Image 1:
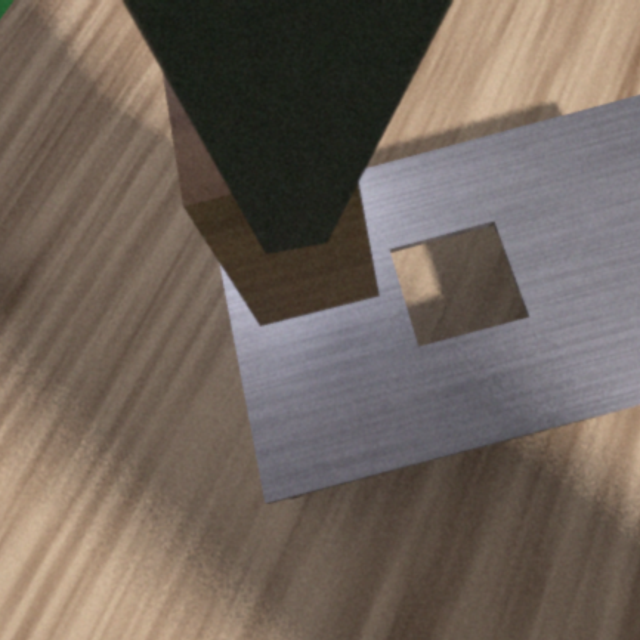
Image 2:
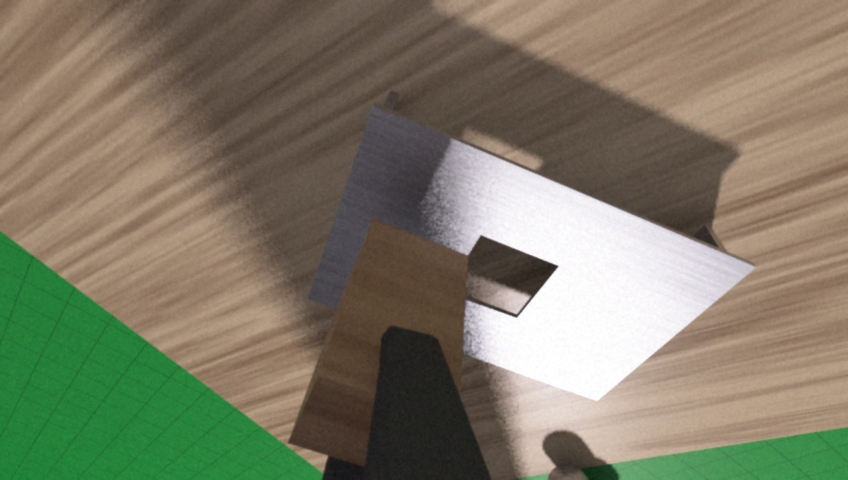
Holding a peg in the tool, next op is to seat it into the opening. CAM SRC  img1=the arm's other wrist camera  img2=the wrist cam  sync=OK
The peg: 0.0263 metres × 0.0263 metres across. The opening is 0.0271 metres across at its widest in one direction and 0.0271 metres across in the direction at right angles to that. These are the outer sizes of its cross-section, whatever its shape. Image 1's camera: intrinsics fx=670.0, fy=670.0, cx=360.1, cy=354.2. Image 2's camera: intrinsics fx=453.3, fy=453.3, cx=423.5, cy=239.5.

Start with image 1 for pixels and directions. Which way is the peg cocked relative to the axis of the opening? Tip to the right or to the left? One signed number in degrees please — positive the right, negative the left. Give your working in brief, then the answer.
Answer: Tip at [307, 258]
10 mm back along its center line: [299, 235]
If it were straight, that would be at [299, 235]
The difference has a component of 0.0 px to the right
At about 4.82 px/mm, that's 0.0 / 4.82 = 0.0 mm
Its tail end leans asin(0.0 / 10) = 0° that way
So: 0
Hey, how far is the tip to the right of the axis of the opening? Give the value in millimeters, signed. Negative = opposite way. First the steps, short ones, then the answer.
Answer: Tip at [307, 258], opening at [457, 282]
Gap along the axis ≈ 19.2 mm
Pushed straight in, it lands at [321, 295]
Its miss has a component of 136.5 px to the left
Scale that way ≈ 4.09 px/mm
Offset = 136.5 / 4.09 = 33.4 mm
So: -33.4
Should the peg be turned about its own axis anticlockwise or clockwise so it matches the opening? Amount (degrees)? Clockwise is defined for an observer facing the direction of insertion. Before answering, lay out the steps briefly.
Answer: Across its tip, its midline runs from [250, 273] to [365, 243]
Matched to the opening, that would run from [250, 274] to [365, 243]
So it's rolled about 1° clockwise
So: 1° anticlockwise
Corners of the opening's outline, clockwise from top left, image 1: [389, 249], [494, 221], [529, 317], [418, 346]
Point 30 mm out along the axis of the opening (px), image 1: [462, 216]
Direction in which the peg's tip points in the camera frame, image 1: [0.10, 0.34, 0.94]
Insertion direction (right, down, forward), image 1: [0.10, 0.34, 0.94]
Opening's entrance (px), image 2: [500, 279]
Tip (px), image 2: [403, 271]
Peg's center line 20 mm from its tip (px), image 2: [391, 326]
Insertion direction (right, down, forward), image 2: [0.11, -0.61, 0.79]
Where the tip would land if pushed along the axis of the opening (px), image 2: [412, 229]
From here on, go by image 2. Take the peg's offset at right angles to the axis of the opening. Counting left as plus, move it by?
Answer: -28.7 mm
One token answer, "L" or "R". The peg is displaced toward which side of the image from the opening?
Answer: L
